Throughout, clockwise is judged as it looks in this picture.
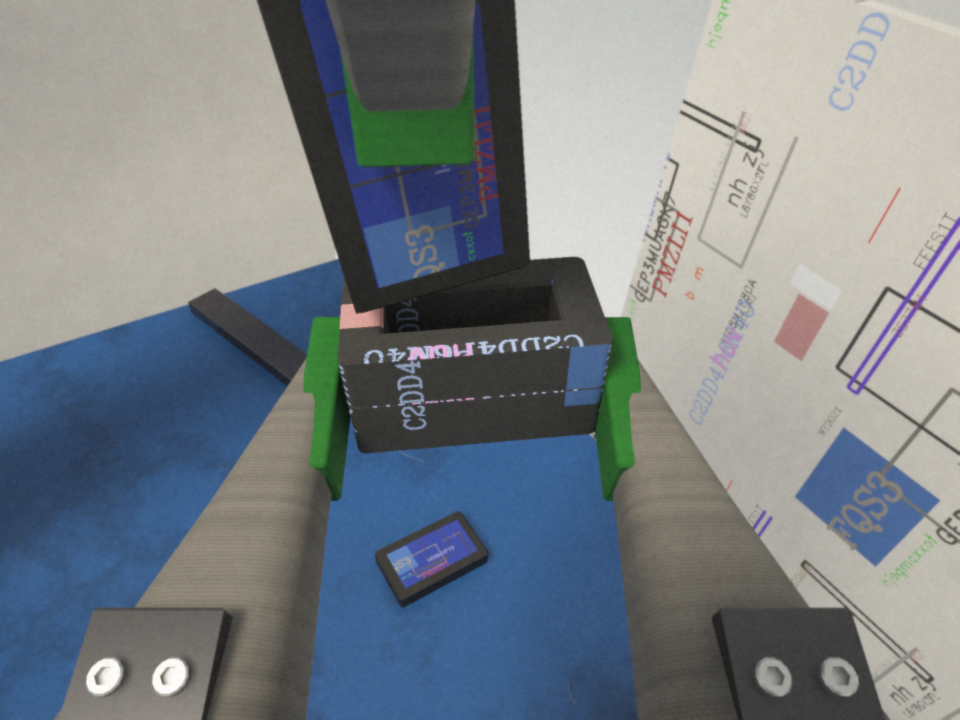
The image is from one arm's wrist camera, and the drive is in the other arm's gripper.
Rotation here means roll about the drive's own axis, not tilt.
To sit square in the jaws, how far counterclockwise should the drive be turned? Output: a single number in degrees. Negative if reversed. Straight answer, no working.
-15
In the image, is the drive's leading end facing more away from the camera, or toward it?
away
